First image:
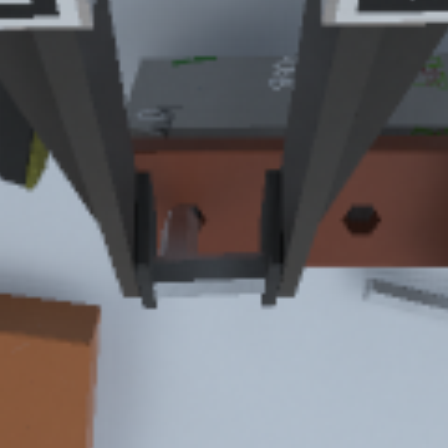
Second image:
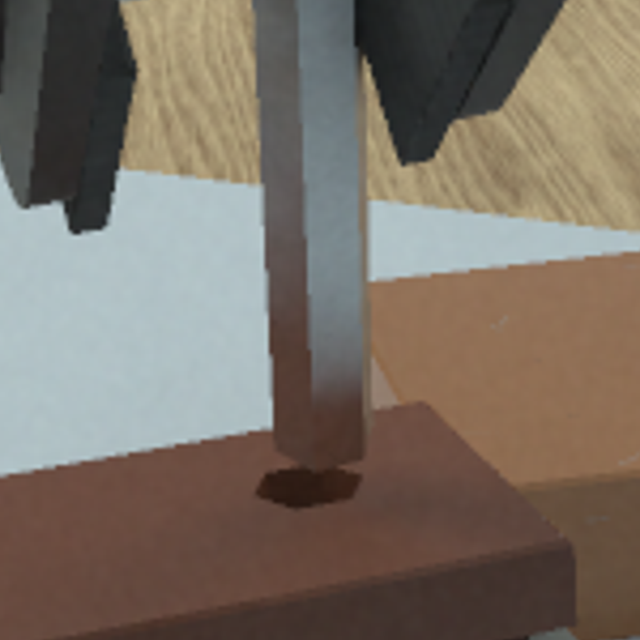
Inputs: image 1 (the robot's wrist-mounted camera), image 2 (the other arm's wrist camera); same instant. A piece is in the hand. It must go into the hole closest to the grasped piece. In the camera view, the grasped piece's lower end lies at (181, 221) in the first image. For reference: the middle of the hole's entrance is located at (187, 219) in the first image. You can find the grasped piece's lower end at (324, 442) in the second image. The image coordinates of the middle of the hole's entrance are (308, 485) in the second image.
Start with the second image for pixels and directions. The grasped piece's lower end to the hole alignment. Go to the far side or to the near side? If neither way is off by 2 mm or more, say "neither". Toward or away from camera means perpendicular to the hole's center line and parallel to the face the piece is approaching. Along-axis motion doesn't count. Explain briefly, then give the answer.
The second image: tip at (324, 442), hole at (308, 485)
The first image: tip at (181, 221), hole at (187, 219)
Let g be the gap along the axis, d the offset away from the second image's camera, and s the offset to the right in the second image
s ≈ 1.2 mm
In the second image it looks 2.8 mm out along the axis: 0.92 g + 0.4 d = 2.8
In the first image it looks 0.6 mm out along the axis: 0.52 g + 0.85 d - 0.09 s = 0.6
Solving: g = 3.7 mm, d = -1.4 mm
Answer: neither
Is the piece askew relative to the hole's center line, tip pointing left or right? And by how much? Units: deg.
1° left
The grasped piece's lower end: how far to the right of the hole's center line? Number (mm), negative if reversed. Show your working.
Tip at (324, 442), hole at (308, 485)
Gap along the axis ≈ 3.7 mm
Pushed straight in, it lands at (327, 492)
Its miss has a component of 18.2 px right
Scale that way ≈ 14.7 px/mm
Offset = 18.2 / 14.7 = 1.2 mm
Answer: 1.2
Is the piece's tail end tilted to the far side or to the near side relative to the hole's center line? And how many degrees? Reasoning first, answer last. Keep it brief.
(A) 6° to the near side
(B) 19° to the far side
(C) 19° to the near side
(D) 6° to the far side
If it were straight, the piece would be seen about 68° from end-on
It's seen about 49° from end-on
Its tail end leans 68 - 49 = 19° to the near side, so its tip points to the far side
Answer: C
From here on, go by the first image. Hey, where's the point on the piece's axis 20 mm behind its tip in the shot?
(179, 245)
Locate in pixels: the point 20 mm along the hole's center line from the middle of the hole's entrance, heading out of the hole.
(179, 274)
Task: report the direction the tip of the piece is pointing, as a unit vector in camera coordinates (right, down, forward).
[0.03, -0.26, 0.97]
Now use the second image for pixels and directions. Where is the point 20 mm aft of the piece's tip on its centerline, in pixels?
(315, 201)
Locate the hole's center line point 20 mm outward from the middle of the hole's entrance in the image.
(290, 206)
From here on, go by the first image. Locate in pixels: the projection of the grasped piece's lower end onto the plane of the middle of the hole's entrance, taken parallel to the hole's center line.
(183, 212)
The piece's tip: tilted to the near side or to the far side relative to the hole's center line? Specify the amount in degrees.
19° to the far side
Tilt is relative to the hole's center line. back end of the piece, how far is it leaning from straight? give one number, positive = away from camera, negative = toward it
-19°
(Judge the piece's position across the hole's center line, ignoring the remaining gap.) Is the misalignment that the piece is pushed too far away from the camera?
No
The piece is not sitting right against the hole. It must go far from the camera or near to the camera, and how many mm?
Far from the camera, by 1.5 mm.
